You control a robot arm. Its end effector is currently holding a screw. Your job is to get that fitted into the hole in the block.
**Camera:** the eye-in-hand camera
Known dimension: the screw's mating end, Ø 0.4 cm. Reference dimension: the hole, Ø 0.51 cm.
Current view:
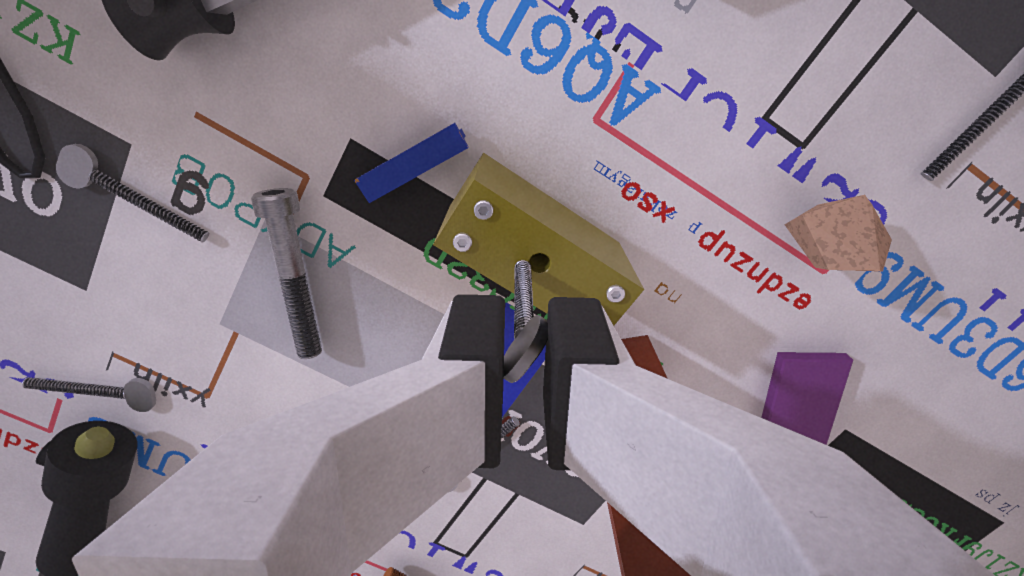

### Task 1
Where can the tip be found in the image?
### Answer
(522, 267)
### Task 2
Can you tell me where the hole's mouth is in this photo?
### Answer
(539, 263)
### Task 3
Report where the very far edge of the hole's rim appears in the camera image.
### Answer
(540, 273)
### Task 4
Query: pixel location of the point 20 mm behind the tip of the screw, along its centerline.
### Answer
(523, 302)
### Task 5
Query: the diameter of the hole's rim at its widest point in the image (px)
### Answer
21
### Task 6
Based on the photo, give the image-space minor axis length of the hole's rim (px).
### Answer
20
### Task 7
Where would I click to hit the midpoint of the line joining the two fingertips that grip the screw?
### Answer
(524, 348)
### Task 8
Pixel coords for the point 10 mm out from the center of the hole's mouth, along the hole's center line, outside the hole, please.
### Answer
(541, 279)
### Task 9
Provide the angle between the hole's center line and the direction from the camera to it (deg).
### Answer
22
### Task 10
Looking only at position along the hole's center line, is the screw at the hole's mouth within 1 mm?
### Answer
Yes
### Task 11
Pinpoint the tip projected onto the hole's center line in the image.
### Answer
(539, 263)
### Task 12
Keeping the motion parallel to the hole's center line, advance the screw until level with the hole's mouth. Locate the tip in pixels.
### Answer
(522, 267)
